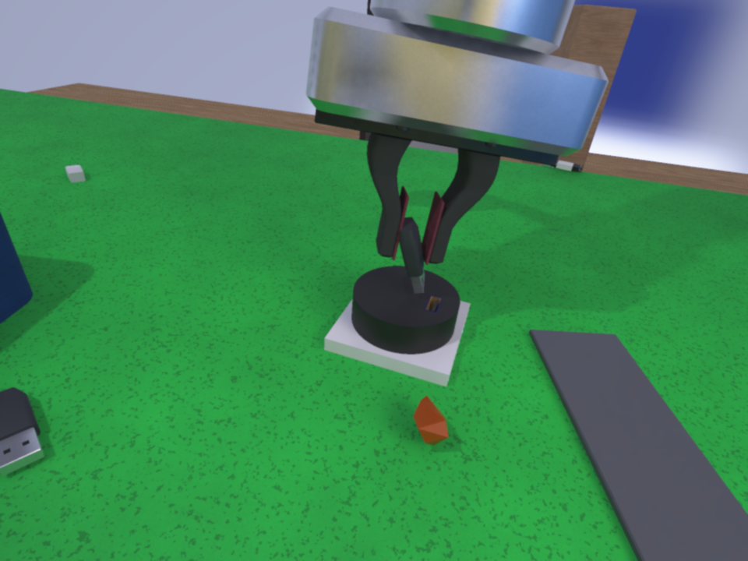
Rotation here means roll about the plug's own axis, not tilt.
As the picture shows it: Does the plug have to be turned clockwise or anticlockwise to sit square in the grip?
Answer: Anticlockwise
